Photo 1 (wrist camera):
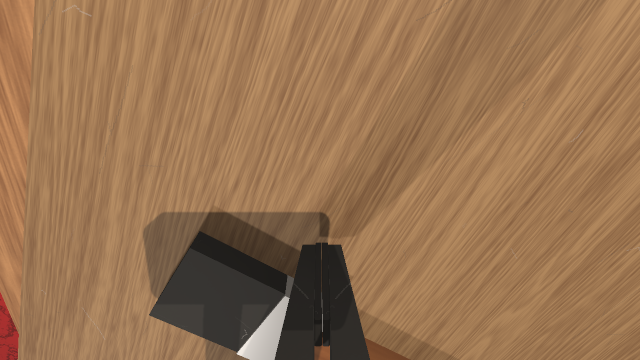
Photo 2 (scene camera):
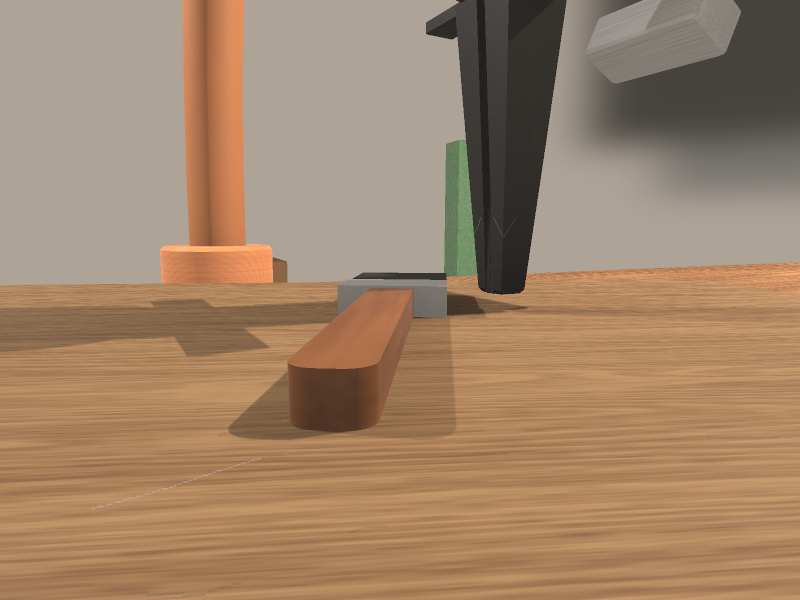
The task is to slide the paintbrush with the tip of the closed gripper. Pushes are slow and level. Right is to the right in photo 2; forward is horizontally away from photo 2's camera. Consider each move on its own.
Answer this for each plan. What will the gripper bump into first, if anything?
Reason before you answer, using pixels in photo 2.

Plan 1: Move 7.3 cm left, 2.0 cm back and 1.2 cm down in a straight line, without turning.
Path of the gripper's tip: (500, 292) to (334, 327)
Height above the table: 0.8 cm to -0.4 cm
After 1.6 cm, a finger hits the paintbrush at (445, 281).
Answer: The paintbrush

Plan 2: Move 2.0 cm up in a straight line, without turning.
Path of the gripper's tip: (500, 292) to (502, 248)
Height above the table: 0.8 cm to 2.7 cm
Nothing is in the way.
Answer: Nothing

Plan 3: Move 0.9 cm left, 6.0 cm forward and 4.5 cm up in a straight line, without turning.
Path of the gripper's tip: (500, 292) to (465, 197)
Height above the table: 0.8 cm to 5.3 cm
Nothing is in the way.
Answer: Nothing
